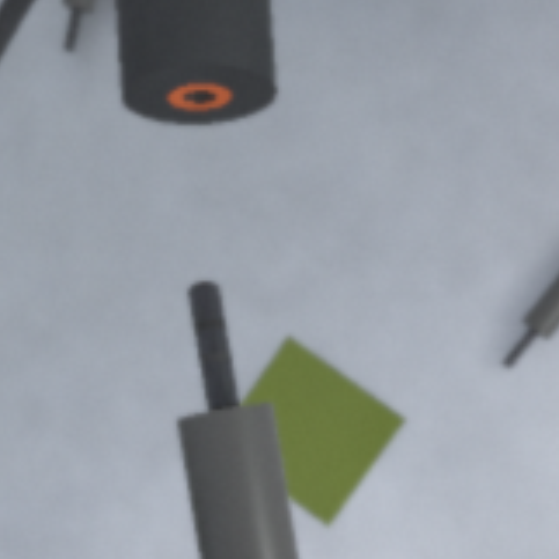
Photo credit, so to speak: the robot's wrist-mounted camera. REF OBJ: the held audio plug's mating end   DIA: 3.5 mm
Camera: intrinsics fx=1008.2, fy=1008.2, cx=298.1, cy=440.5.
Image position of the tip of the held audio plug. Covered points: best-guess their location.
(202, 283)

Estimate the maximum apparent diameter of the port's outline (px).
35 px

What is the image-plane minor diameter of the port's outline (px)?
13 px

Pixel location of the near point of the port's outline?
(199, 90)

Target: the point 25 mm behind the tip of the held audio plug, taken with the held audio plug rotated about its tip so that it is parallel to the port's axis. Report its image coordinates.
(218, 516)

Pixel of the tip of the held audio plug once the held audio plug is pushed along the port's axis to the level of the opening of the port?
(188, 77)

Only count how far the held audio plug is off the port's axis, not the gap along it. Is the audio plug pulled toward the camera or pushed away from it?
pulled

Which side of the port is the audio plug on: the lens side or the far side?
the lens side

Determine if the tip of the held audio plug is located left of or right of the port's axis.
left

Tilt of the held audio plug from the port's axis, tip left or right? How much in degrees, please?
left, 6°

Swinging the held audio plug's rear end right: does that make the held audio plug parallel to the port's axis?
no
